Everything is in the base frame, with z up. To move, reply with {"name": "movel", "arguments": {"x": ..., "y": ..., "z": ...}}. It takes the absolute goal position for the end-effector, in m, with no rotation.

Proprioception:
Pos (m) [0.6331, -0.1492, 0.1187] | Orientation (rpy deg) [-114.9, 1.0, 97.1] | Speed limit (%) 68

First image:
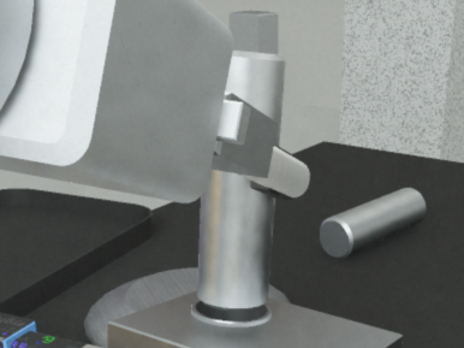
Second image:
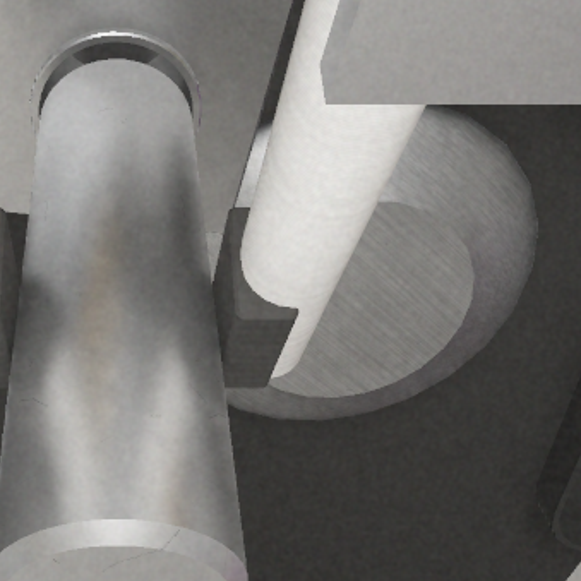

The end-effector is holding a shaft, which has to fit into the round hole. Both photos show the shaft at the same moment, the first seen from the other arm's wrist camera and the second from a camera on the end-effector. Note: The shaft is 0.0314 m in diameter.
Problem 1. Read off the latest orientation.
[-114.9, 1.0, 97.1]

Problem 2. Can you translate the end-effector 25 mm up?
{"name": "movel", "arguments": {"x": 0.6331, "y": -0.1492, "z": 0.1437}}
